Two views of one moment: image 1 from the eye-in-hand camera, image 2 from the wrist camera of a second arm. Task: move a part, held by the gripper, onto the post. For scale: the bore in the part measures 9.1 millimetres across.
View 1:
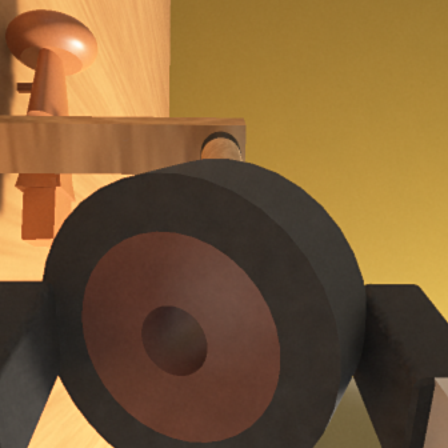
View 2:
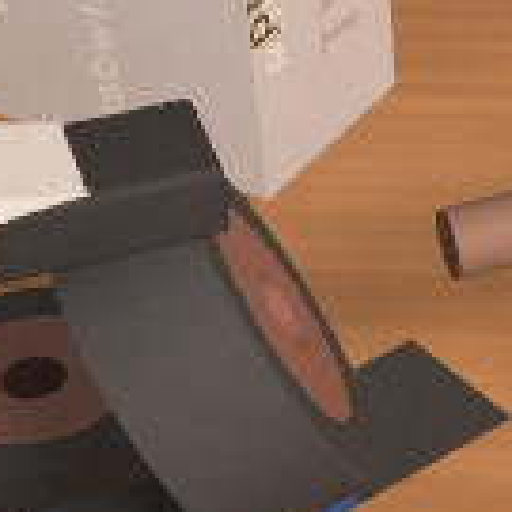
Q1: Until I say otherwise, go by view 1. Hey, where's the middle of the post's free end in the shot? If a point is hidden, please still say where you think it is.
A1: [227, 232]
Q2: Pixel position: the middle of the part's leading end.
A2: [224, 301]
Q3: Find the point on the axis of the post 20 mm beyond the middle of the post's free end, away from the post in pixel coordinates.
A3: [231, 280]
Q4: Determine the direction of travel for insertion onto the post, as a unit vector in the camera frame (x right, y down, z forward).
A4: [0.00, -0.39, 0.92]
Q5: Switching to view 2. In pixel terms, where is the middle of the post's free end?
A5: [448, 244]
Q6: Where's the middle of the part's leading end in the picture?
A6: [283, 311]
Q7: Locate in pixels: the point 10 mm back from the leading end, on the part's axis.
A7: [200, 360]
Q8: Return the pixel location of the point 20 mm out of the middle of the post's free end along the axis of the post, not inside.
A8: [267, 287]
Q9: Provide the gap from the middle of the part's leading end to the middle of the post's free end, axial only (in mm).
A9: 19
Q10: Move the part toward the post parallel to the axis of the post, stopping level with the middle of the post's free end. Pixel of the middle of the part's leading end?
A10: [458, 268]
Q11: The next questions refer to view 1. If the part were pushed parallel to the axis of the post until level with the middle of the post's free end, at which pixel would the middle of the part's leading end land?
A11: [222, 252]
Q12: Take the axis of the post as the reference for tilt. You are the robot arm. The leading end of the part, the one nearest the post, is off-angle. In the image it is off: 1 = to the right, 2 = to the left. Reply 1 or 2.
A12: 1
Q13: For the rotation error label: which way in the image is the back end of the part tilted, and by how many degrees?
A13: Left, 25°
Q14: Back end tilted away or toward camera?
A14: toward
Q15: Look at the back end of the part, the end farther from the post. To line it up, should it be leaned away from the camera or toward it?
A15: Away
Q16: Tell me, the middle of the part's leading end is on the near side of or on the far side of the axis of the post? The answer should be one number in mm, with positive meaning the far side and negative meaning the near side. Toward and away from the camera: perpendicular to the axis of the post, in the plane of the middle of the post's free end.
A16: 3
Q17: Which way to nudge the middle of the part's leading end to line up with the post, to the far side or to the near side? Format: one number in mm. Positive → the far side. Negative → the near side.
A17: -3
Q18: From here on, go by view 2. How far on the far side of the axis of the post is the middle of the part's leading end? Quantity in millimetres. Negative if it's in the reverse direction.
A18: -2
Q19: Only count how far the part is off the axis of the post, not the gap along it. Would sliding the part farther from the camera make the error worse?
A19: No
